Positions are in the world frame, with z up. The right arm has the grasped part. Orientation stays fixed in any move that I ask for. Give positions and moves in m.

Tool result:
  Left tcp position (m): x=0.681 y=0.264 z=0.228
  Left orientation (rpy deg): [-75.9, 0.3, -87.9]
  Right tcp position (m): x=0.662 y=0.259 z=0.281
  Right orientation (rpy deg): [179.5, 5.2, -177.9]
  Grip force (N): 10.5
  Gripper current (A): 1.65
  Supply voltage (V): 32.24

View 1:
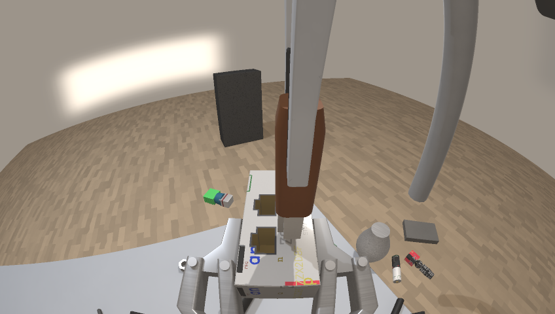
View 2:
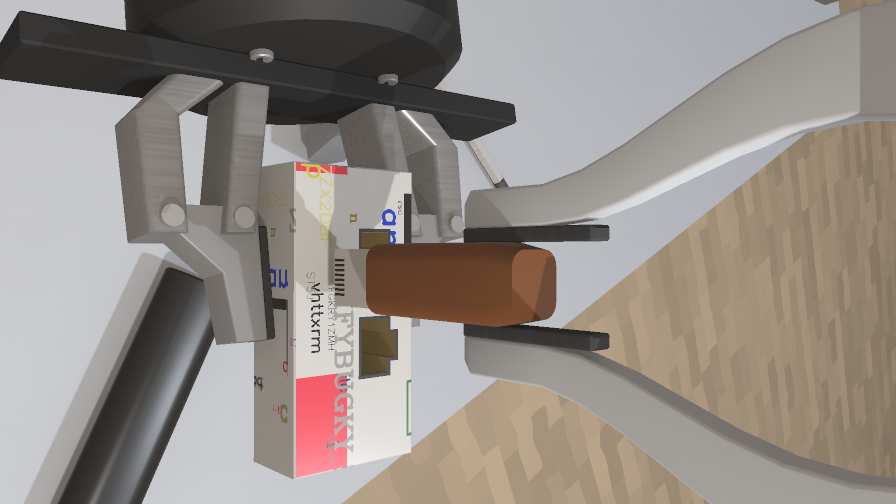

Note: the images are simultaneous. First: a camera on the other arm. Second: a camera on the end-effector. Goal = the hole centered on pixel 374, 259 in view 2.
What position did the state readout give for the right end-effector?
x=0.662 y=0.259 z=0.281
